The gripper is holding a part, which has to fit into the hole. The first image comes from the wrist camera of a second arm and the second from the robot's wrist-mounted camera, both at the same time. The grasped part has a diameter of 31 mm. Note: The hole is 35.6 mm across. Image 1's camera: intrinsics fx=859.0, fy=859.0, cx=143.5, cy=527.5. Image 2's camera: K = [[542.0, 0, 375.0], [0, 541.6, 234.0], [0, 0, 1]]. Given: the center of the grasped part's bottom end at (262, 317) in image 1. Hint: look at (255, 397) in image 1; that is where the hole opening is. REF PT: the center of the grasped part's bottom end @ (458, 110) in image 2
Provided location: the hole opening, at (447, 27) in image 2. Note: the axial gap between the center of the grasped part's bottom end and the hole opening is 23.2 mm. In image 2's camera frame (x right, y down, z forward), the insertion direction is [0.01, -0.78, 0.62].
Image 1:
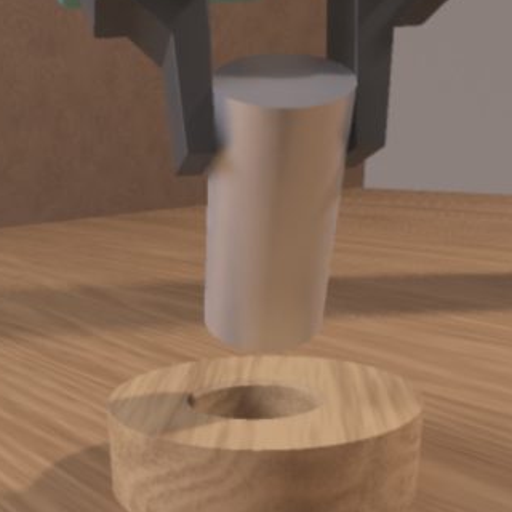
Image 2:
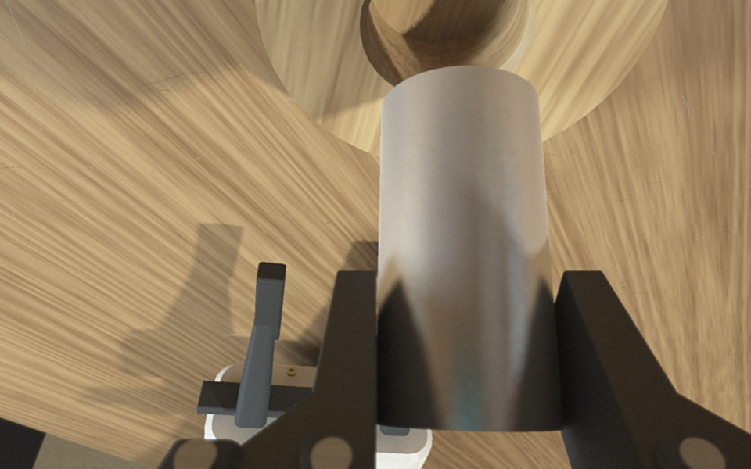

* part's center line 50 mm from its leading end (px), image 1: (279, 124)
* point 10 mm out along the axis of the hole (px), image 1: (255, 362)
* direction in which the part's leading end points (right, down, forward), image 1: [0.03, 0.68, 0.73]
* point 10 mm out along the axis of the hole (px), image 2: (451, 54)
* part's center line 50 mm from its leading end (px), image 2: (465, 367)
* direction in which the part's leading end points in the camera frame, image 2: [0.02, -0.96, 0.28]
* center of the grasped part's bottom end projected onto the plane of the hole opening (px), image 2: (449, 44)
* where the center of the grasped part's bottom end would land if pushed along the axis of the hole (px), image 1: (261, 401)
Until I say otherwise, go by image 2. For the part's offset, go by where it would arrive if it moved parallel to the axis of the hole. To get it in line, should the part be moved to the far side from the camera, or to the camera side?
To the camera side, 4 mm.
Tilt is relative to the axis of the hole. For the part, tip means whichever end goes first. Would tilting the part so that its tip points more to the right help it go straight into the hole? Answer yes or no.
no
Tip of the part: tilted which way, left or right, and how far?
5° to the right
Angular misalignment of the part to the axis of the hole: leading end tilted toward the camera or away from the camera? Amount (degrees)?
toward, 21°
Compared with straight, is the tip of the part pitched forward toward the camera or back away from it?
The tip is pitched forward toward the camera.
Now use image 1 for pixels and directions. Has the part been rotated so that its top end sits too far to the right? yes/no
yes
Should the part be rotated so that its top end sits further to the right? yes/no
no
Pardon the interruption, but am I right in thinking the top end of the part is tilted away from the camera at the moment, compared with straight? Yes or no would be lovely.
No
